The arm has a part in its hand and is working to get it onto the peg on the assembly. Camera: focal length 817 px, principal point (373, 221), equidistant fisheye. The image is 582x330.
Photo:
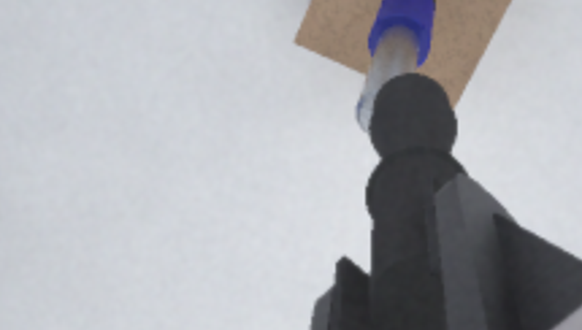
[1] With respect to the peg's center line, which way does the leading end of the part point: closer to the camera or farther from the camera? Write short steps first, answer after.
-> If it were straight, the part would be seen about 21° from end-on
It's seen about 19° from end-on
Its tail end leans 21 - 19 = 2° closer to the camera, so its leading end points farther from the camera
So: farther
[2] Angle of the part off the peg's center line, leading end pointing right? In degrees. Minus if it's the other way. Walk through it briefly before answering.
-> Leading end at (411, 109)
50 mm back along its center line: (420, 210)
If it were straight, that would be at (395, 216)
The difference has a component of 23.7 px right
At about 6.11 px/mm, that's 23.7 / 6.11 = 3.9 mm
Its tail end leans asin(3.9 / 50) = 4° that way, so its leading end points left
So: -4
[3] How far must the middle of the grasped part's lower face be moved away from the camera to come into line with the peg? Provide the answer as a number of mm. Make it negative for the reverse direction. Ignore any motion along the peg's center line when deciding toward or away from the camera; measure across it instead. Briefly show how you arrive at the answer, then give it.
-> Leading end at (411, 109), peg at (381, 115)
Gap along the axis ≈ 1.1 mm
Pushed straight on, it lands at (411, 107)
Its miss has a component of 13.7 px closer to the camera
Scale that way ≈ 4.21 px/mm
Offset = 13.7 / 4.21 = 3.3 mm
So: 3.3
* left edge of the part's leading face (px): (373, 102)
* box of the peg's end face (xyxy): [360, 95, 402, 135]
